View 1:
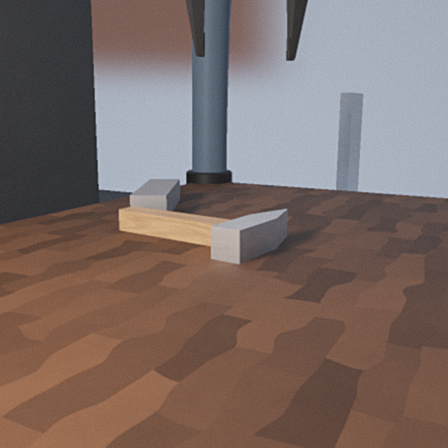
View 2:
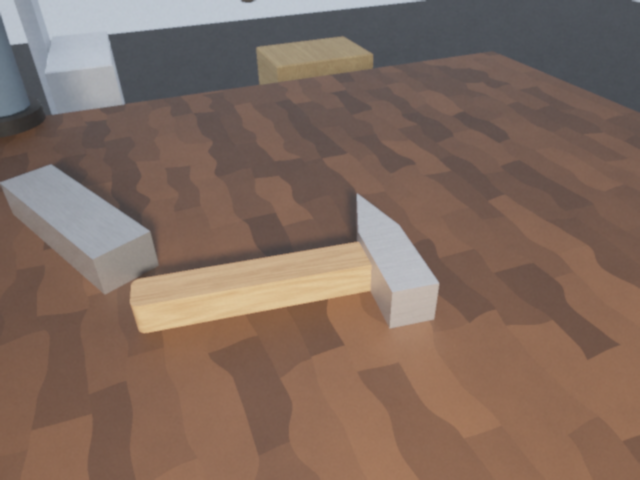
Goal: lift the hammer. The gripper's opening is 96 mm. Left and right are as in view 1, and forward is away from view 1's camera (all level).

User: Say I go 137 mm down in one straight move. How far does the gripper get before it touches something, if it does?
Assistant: All the way
